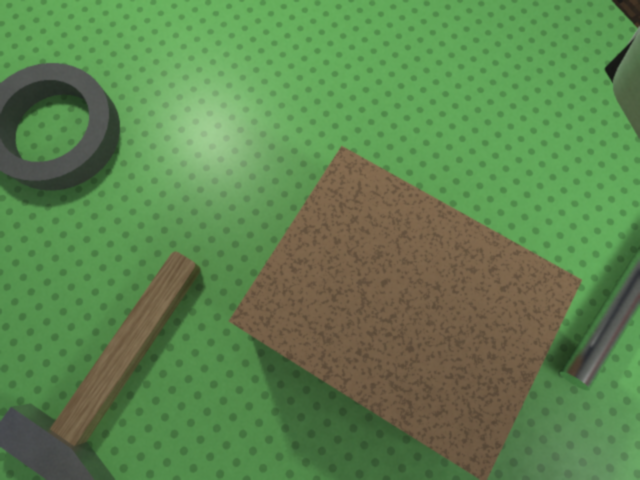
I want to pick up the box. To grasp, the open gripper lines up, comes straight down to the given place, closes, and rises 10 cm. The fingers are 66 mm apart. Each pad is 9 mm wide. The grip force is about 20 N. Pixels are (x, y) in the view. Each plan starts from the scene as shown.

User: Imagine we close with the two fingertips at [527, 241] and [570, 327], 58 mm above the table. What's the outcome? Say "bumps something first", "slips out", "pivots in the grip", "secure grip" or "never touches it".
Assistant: slips out

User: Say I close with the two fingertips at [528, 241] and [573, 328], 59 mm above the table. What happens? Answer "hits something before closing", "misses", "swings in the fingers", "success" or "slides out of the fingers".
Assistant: slides out of the fingers
